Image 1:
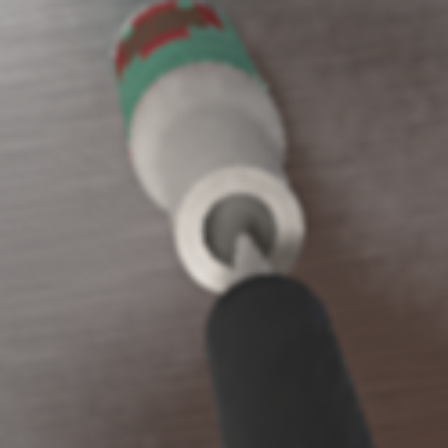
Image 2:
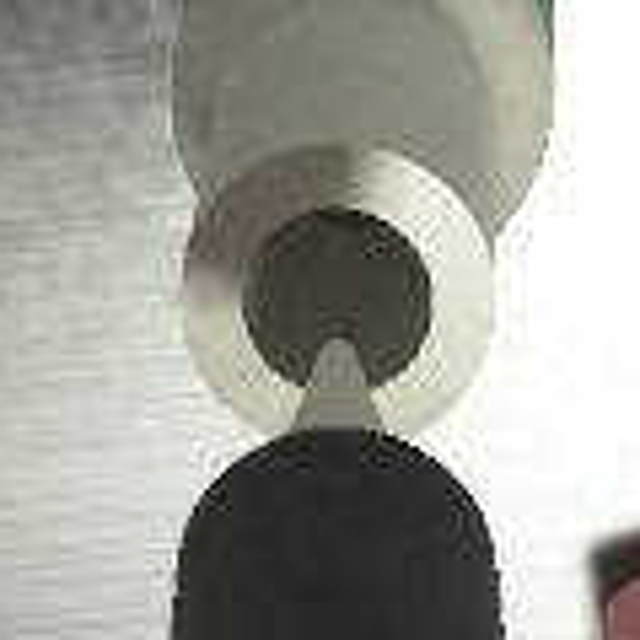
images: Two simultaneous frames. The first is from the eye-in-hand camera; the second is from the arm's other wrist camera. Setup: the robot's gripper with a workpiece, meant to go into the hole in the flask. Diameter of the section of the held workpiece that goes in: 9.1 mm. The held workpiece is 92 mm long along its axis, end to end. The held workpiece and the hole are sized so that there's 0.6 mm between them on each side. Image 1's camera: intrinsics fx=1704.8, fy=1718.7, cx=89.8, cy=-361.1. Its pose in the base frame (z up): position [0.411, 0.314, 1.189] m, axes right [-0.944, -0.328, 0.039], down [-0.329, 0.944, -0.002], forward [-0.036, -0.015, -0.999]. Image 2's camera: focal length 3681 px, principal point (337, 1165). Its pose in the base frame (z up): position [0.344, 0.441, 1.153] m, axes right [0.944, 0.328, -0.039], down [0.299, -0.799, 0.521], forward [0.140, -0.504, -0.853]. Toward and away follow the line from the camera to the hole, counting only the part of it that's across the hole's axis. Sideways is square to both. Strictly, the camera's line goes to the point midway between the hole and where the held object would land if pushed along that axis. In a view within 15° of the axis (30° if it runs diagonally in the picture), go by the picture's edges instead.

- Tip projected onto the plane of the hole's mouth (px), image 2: (341, 316)
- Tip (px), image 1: (244, 242)
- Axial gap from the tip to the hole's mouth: 6.4 mm
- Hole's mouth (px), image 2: (337, 303)
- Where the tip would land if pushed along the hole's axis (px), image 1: (237, 225)
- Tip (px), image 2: (337, 356)
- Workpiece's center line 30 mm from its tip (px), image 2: (337, 576)
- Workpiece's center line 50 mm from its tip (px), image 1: (288, 416)
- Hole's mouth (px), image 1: (239, 230)
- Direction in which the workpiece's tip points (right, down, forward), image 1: [0.00, 0.00, 1.00]
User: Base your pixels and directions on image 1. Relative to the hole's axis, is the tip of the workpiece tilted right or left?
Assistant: Right
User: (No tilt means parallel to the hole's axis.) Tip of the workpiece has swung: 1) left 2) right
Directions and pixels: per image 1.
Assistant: 2
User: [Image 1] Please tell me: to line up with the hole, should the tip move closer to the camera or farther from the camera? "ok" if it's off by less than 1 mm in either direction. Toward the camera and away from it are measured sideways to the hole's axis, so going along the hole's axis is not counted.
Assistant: ok
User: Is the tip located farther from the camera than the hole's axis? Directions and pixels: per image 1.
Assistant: No
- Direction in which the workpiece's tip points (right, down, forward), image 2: [0.00, -0.52, 0.85]
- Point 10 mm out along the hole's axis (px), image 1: (249, 257)
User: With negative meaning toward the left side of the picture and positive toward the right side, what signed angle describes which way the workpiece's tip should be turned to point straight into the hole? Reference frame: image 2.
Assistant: +2°
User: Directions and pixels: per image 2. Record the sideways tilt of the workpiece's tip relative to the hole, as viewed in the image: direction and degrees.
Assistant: Left, 2°
